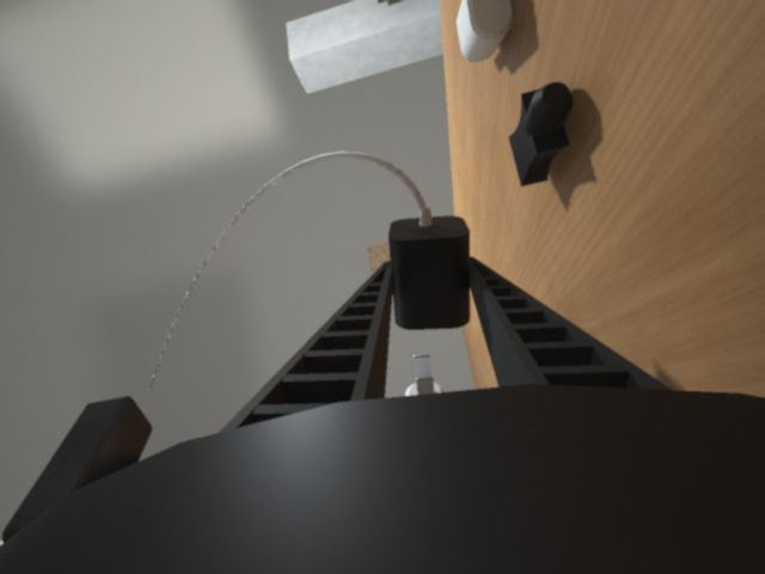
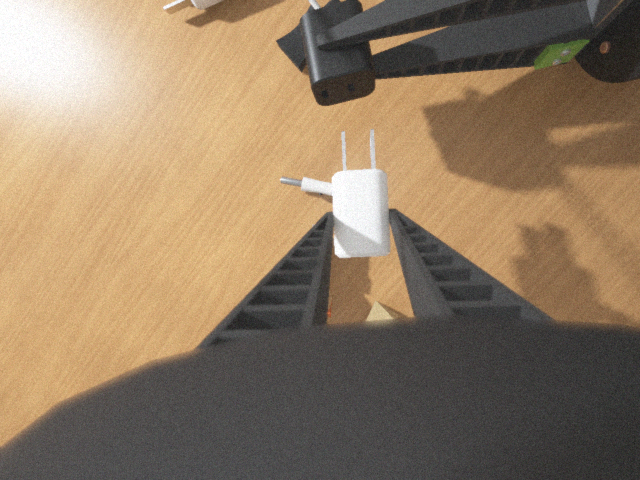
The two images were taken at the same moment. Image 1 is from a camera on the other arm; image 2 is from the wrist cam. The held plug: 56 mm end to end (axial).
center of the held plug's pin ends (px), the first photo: (423, 366)
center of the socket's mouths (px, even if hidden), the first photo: (429, 307)
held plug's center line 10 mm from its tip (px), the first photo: (424, 384)
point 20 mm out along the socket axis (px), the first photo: (431, 352)
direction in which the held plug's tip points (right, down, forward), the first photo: [-0.11, -0.86, -0.49]
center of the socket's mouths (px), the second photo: (337, 91)
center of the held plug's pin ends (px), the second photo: (357, 132)
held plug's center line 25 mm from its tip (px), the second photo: (359, 187)
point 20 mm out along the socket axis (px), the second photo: (345, 131)
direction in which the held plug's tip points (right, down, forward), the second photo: [-0.04, -1.00, 0.04]
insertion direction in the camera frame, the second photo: [-0.17, -0.98, 0.08]
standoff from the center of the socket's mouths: 22.7 mm
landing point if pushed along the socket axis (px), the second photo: (348, 84)
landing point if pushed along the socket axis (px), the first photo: (420, 314)
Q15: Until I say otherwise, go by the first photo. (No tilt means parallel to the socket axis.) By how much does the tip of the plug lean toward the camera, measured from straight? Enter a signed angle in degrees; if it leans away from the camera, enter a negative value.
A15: 8°
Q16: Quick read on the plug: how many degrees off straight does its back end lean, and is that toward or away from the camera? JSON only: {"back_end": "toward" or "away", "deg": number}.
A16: {"back_end": "away", "deg": 8}
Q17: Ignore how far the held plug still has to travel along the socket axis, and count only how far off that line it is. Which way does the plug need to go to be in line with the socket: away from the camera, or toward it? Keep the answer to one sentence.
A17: It needs to go away from the camera.
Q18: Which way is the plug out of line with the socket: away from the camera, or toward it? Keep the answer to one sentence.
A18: It is out of line toward the camera.
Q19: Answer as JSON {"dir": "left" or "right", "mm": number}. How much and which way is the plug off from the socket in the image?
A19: {"dir": "left", "mm": 3.7}
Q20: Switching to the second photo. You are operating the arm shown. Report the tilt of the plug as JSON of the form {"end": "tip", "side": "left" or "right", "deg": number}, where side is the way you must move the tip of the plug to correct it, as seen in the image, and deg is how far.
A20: {"end": "tip", "side": "left", "deg": 8}
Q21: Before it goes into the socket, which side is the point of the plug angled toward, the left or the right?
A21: It's angled toward the right.
